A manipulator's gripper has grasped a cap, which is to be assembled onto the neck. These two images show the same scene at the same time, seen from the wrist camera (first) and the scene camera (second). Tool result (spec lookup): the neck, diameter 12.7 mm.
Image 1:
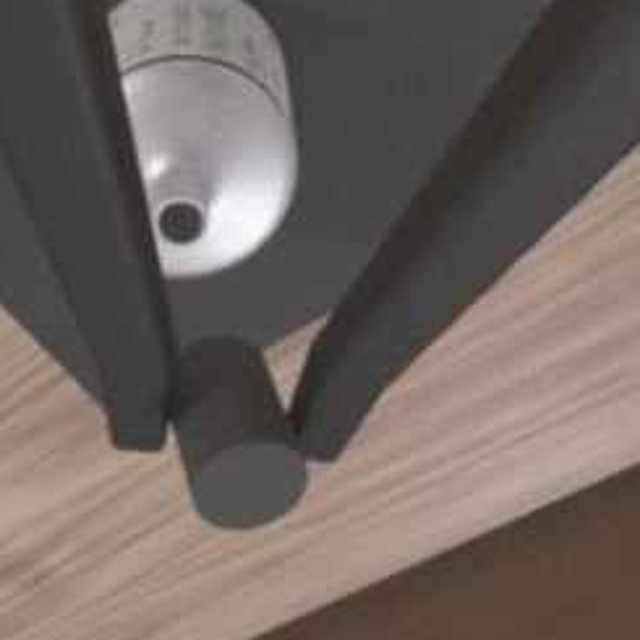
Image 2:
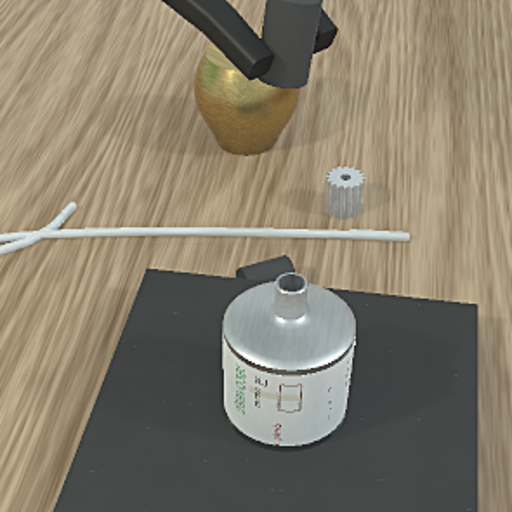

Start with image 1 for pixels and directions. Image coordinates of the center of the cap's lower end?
(214, 379)
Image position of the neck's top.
(181, 223)
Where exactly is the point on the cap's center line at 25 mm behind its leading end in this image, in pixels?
(247, 480)
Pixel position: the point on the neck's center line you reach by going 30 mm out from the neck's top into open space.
(180, 299)
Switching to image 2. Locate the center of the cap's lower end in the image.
(281, 78)
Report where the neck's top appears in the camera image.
(291, 282)
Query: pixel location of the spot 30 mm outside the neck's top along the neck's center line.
(295, 218)
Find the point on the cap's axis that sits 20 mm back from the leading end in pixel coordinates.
(291, 16)
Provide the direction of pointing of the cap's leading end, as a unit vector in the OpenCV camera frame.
[-0.12, 0.75, 0.65]
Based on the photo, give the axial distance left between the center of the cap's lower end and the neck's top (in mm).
75.8 mm
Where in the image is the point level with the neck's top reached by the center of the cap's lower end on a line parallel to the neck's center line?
(274, 259)
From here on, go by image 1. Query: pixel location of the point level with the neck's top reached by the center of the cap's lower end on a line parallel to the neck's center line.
(207, 160)
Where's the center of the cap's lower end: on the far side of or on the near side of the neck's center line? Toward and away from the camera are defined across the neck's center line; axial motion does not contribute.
near side
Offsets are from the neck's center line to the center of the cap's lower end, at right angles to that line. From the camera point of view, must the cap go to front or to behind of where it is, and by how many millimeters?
To behind, 14.3 mm
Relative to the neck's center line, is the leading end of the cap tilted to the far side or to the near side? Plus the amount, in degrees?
near side, 1 degree
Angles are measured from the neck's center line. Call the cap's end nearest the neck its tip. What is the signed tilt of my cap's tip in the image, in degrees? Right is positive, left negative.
-10°
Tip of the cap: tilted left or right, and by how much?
Left by 10°
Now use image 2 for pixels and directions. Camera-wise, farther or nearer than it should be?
Farther
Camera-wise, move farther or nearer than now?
Nearer
